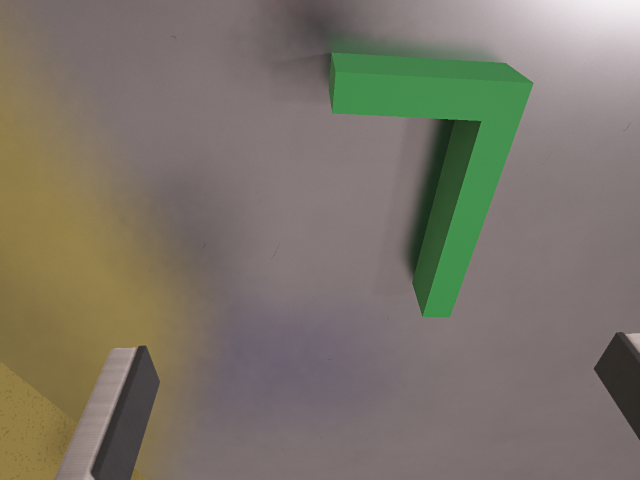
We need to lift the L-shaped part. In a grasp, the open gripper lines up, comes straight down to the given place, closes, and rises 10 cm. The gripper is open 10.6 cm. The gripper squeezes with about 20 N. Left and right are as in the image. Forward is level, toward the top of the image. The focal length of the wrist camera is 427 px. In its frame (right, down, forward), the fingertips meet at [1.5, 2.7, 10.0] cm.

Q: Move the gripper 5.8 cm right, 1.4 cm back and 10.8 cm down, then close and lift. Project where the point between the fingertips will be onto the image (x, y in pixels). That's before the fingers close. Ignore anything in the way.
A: [470, 179]

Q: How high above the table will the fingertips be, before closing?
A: 2.3 cm

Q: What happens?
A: It's held firmly, and lifts cleanly.
